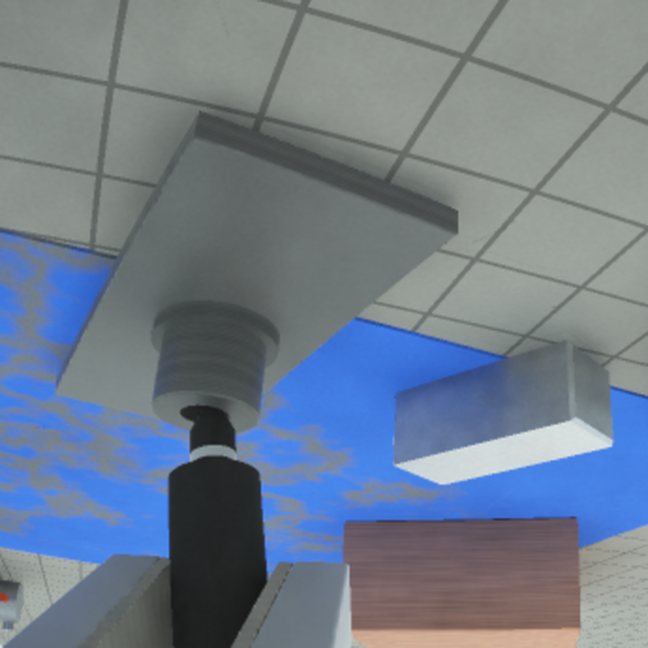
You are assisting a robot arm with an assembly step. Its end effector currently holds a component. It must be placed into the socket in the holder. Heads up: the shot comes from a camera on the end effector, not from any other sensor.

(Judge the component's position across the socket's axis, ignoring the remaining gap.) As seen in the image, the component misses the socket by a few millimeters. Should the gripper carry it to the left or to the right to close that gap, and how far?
To the left, 1.2 mm
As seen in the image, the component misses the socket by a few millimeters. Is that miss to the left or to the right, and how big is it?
To the right, 1.2 mm
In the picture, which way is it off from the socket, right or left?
right
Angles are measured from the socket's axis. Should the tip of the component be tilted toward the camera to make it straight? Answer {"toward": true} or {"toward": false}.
{"toward": true}
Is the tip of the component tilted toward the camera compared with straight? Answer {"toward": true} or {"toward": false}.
{"toward": false}
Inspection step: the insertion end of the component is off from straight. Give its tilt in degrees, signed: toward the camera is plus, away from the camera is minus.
-8°
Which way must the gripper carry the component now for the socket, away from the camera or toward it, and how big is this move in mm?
Away from the camera, 2.2 mm.
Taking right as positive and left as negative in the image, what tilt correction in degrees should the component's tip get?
7°
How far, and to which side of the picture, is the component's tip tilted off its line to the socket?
7° to the left
